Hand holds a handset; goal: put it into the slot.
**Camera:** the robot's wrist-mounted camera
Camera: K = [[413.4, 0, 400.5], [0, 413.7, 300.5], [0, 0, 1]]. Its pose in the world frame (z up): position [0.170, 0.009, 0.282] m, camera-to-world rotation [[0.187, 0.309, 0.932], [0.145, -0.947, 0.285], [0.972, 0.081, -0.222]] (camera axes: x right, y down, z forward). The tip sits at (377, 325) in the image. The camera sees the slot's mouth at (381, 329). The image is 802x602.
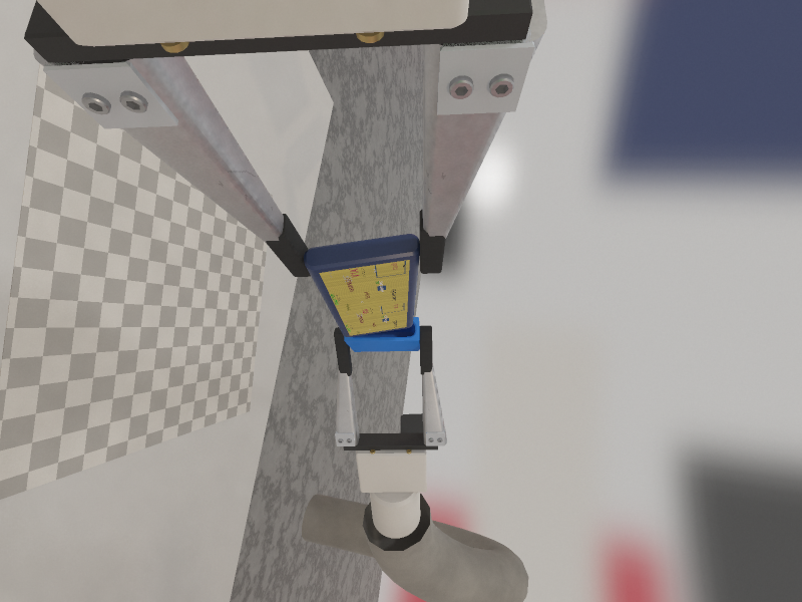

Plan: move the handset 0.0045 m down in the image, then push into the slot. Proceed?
No. That move goes the wrong way. Tilt the handset's tail end 3° left, pivoting on its tip. Roll it 9° clockwise, as seen from its tail end. Move the handset 0.0045 m up in the image. Then guide it straight in.
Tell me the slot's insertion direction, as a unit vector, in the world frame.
[0.99, 0.00, -0.14]
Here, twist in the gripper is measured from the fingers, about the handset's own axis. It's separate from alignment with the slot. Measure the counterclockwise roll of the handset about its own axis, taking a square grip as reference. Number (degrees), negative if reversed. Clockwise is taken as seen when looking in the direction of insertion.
9
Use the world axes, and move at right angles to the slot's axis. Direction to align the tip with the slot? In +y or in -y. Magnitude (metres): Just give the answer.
0.0045 m +y
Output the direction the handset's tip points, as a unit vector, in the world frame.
[0.98, -0.03, -0.18]
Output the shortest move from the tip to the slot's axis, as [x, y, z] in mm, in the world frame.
[0.0, 4.5, -0.3]
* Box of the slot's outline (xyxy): [348, 320, 415, 337]
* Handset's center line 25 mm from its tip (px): (375, 315)
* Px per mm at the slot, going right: 1.3
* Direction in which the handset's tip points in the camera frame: [0.00, 0.32, 0.95]
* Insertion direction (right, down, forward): [0.05, 0.29, 0.95]
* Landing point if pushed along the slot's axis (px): (381, 334)
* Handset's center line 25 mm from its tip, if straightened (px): (373, 316)
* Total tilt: 3°
